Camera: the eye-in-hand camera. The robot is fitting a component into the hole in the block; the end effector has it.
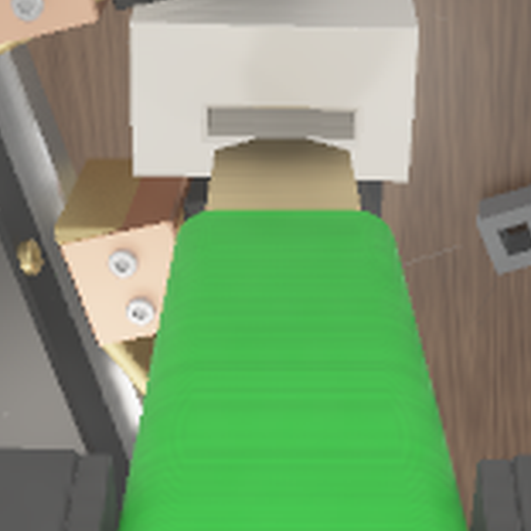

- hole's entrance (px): (281, 125)
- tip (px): (281, 141)
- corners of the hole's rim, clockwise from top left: (207, 109), (356, 113), (355, 141), (207, 138)
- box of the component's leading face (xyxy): [256, 138, 306, 144]
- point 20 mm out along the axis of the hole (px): (282, 192)
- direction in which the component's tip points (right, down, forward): [-0.01, -0.29, 0.96]
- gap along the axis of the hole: 0.2 mm
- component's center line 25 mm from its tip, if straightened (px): (282, 228)
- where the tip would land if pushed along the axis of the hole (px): (281, 140)
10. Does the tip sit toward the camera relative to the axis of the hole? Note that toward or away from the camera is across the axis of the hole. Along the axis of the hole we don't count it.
no
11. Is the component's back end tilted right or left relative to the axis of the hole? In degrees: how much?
0°
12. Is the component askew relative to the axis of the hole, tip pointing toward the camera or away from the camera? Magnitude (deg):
away, 10°
